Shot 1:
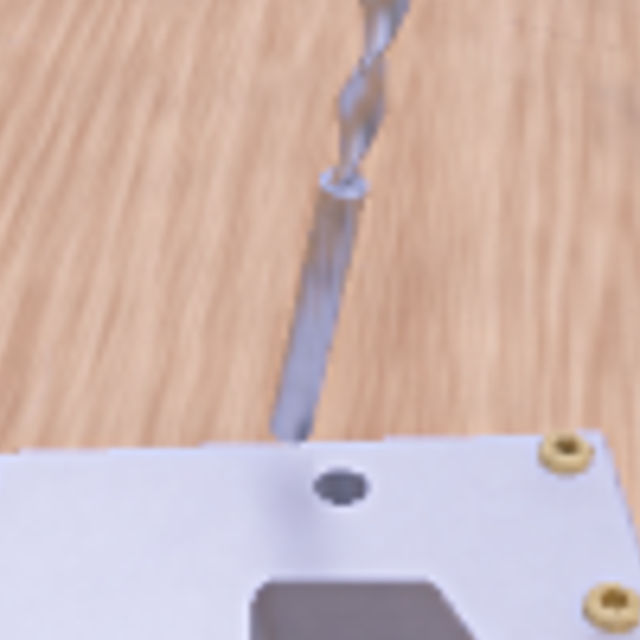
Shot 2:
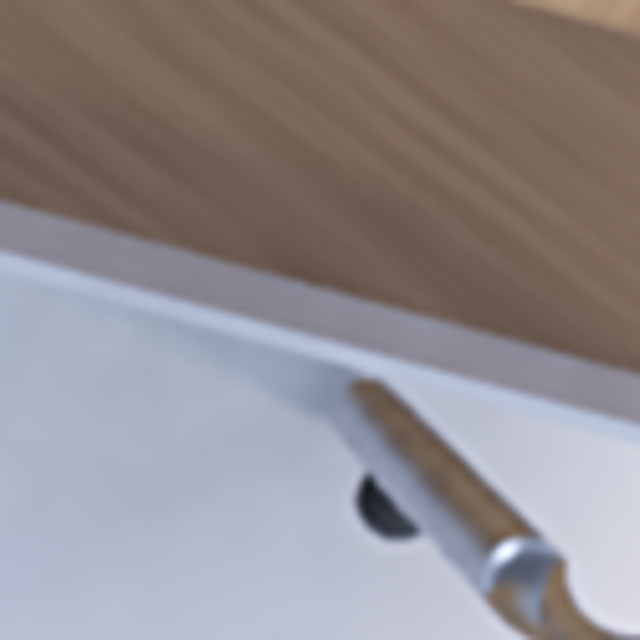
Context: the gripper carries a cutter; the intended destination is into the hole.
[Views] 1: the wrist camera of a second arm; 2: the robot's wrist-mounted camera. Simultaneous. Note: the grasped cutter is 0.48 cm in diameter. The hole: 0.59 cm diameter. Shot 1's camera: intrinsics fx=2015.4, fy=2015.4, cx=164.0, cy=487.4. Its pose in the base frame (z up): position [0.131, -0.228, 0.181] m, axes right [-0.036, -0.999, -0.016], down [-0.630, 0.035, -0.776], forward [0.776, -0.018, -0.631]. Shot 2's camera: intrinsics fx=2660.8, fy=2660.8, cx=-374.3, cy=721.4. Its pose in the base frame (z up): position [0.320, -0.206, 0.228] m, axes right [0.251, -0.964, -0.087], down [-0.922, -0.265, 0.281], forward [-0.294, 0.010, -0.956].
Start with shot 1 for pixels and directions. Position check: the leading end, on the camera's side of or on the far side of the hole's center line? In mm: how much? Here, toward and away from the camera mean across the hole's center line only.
4.8 mm to the far side
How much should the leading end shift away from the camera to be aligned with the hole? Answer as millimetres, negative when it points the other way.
-4.8
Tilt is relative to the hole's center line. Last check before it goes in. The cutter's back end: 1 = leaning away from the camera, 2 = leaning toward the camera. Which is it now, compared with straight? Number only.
2
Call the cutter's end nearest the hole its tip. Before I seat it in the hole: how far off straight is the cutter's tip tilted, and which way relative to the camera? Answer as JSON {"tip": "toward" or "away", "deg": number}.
{"tip": "away", "deg": 4}
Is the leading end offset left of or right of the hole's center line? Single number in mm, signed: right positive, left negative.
-5.7
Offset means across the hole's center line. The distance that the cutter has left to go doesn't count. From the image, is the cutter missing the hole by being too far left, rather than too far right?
Yes
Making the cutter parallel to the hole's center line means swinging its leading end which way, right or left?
right
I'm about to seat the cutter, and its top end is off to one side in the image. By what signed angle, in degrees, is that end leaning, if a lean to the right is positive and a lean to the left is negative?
8°
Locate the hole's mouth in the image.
(341, 486)
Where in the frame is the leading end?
(289, 432)
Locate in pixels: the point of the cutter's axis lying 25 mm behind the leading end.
(331, 243)
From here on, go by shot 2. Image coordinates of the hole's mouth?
(400, 498)
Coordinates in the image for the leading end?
(363, 410)
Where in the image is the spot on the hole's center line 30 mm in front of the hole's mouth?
(501, 604)
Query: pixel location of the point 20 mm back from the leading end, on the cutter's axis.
(455, 507)
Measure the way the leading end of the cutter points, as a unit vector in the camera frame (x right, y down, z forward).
[-0.02, -0.39, 0.92]
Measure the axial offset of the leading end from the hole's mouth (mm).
3.3
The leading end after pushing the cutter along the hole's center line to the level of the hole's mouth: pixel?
(354, 402)
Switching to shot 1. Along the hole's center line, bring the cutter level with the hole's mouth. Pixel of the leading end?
(289, 456)
